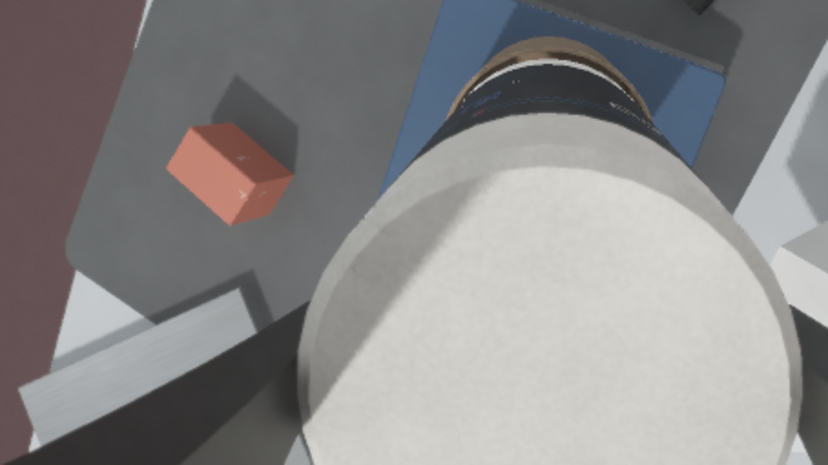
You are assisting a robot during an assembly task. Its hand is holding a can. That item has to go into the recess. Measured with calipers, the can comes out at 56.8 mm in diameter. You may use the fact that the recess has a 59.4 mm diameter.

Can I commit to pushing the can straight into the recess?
Yes. It's lined up and straight, so guide it straight in.

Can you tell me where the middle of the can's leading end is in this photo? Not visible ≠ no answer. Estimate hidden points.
(548, 162)

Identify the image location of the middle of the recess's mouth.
(548, 155)

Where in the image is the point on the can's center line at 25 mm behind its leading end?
(548, 185)

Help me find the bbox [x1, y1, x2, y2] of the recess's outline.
[445, 51, 653, 255]

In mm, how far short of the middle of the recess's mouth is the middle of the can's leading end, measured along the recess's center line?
Can't tell exactly when looking along the axis: probably 0 to 21 mm. A look from the side would help.

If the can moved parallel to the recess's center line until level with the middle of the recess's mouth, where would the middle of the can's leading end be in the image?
(548, 155)
